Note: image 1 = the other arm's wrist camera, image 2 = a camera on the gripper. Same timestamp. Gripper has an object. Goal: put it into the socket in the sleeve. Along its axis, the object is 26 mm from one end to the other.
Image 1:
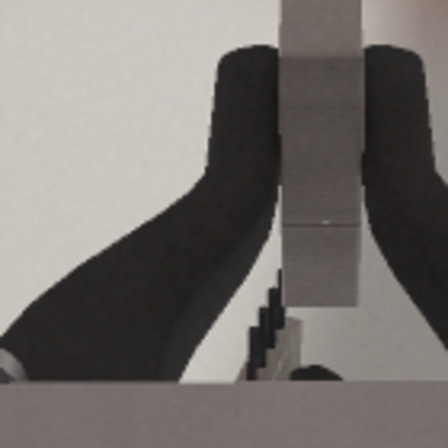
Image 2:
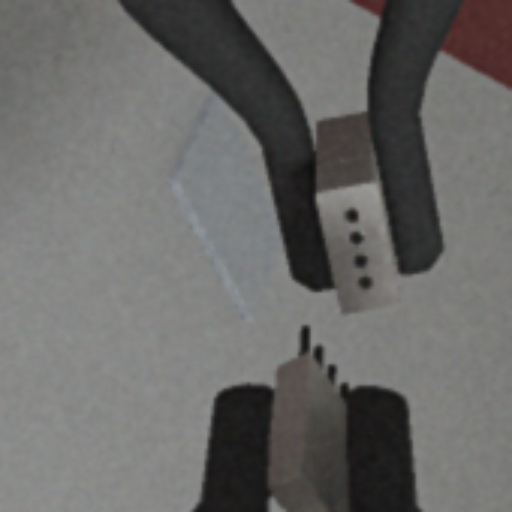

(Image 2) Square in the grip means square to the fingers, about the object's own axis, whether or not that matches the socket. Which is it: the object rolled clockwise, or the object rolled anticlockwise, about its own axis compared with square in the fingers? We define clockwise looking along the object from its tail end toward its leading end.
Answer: anticlockwise

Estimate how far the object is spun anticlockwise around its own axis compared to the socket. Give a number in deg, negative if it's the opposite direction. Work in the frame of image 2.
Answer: 19

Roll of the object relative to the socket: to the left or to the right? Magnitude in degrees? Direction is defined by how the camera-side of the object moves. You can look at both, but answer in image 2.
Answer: left, 19°

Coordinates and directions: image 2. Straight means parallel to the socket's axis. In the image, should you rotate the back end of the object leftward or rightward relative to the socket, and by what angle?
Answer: Rightward, 2°

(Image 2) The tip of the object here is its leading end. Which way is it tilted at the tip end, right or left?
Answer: right

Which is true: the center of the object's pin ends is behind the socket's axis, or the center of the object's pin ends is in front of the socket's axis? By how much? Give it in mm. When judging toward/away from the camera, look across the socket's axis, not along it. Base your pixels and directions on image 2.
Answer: behind, 6.9 mm

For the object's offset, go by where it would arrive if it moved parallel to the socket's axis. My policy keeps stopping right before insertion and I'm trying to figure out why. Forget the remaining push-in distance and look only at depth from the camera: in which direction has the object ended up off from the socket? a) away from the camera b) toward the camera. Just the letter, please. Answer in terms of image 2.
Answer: a

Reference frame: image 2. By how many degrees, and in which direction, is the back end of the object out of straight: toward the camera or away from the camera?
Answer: 6°, away from the camera

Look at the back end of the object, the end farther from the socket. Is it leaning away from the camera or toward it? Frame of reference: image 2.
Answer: Away
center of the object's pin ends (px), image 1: x=268, y=300
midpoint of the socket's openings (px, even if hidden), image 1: x=320, y=251
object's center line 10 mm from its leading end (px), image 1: x=265, y=374
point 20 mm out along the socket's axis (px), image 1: x=321, y=425
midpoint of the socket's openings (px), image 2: x=358, y=250
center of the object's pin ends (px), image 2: x=325, y=358
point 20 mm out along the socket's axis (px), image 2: x=364, y=336
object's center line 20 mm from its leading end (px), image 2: x=319, y=485
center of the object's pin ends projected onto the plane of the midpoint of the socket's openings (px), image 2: x=324, y=312
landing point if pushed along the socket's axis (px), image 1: x=266, y=206

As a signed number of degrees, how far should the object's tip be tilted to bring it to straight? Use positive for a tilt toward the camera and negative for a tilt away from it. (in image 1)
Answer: -6°

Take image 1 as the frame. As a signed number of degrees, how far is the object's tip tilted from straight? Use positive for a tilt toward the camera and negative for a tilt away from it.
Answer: +6°
